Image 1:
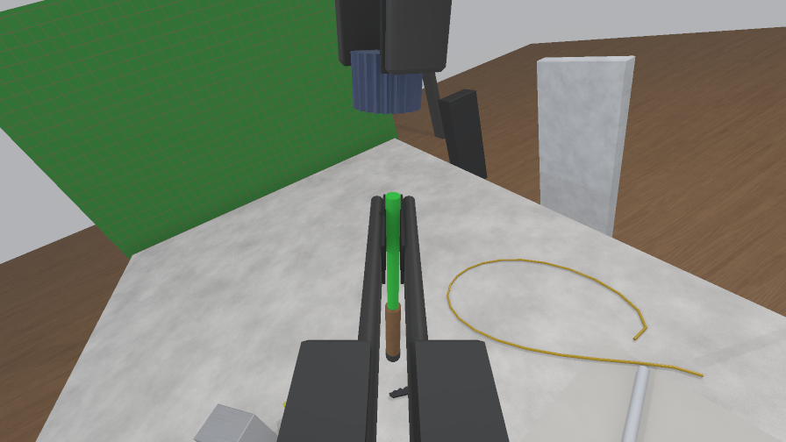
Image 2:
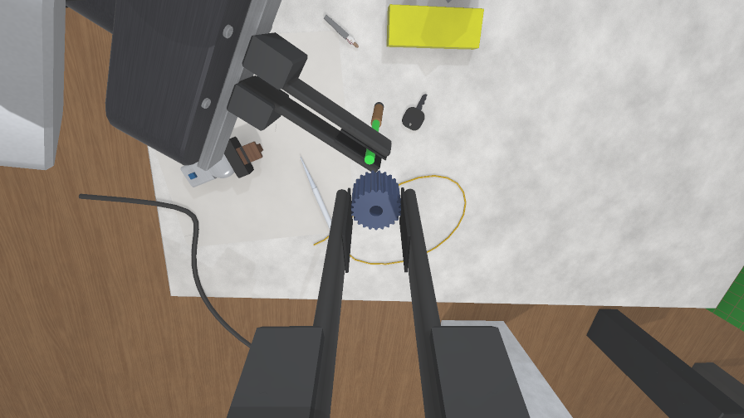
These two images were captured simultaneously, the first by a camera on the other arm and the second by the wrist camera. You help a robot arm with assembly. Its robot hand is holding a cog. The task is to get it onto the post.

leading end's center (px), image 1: (387, 106)
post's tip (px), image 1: (392, 195)
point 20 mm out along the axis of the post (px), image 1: (392, 139)
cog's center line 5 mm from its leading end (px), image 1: (387, 88)
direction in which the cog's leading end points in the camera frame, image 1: [-0.01, 0.86, 0.52]
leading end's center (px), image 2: (375, 190)
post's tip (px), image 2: (369, 159)
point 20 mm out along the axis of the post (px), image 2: (366, 178)
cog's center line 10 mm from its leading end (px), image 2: (376, 204)
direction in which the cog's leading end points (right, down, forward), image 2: [0.01, -0.61, 0.79]
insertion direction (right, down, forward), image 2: [0.07, -0.56, 0.82]
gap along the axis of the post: 28.2 mm
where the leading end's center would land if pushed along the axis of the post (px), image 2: (379, 162)
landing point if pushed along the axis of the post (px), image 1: (388, 188)

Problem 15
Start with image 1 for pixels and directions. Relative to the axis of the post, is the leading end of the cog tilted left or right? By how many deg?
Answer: 1° left

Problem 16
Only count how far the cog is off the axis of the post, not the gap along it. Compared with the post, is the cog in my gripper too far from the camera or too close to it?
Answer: It's too far from the camera.

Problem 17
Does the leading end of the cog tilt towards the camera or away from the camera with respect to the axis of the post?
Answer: towards

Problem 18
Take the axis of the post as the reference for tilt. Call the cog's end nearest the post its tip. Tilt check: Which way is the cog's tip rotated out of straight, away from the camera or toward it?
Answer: The tip is rotated 5° toward the camera.

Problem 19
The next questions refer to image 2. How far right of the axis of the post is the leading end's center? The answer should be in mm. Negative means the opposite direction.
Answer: 5.1

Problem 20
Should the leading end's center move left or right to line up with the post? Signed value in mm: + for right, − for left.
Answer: -5.1

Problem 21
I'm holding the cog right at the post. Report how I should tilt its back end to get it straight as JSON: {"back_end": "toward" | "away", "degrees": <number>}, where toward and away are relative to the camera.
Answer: {"back_end": "toward", "degrees": 3}
